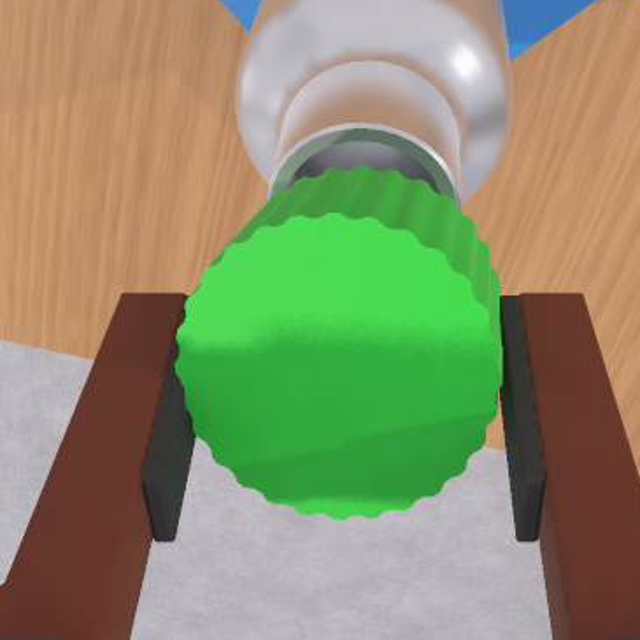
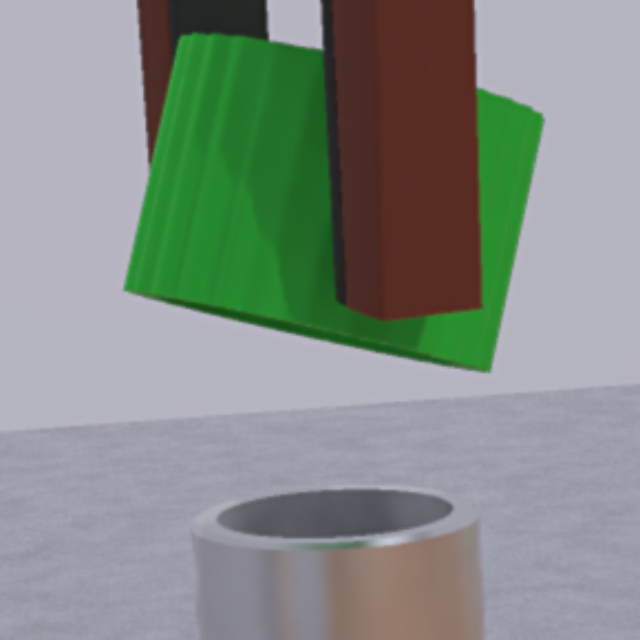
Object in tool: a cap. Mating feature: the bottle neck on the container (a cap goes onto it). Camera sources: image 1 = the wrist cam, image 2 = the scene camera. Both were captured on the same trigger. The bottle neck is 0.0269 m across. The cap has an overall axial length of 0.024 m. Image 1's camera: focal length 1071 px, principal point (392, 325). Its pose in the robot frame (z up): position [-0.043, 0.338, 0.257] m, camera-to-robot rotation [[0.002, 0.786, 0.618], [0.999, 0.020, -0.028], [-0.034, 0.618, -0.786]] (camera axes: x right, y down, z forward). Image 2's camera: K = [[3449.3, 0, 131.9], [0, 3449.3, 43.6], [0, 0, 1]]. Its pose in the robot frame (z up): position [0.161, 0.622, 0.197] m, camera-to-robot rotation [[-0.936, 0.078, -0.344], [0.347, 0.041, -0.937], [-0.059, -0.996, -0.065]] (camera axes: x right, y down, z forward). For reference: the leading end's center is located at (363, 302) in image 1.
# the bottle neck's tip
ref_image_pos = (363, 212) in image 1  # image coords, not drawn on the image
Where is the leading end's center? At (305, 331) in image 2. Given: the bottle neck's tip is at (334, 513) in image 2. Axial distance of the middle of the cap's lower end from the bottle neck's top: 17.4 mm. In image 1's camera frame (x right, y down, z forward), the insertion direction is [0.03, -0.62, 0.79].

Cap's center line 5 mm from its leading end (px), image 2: (317, 278)
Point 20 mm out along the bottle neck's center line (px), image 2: (322, 299)

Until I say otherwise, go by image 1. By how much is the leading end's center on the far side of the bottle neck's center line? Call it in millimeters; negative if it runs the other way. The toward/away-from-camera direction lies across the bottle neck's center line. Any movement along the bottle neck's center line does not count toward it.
2.1

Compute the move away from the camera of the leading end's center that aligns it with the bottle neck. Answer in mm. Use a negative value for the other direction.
-2.1
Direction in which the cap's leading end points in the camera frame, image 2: [-0.22, 0.97, -0.10]
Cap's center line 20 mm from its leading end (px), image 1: (341, 360)

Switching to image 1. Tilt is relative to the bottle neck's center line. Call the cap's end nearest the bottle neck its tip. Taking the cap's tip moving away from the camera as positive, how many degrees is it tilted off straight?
18.1°

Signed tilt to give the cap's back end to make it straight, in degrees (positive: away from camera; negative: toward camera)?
+18.1°

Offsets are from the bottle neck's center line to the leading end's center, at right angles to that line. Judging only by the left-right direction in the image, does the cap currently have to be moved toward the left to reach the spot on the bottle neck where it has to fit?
Yes
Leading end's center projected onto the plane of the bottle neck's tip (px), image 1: (370, 226)

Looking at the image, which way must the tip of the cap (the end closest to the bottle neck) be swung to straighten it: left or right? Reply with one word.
left
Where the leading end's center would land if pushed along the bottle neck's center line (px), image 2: (316, 517)
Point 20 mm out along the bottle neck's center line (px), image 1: (354, 300)
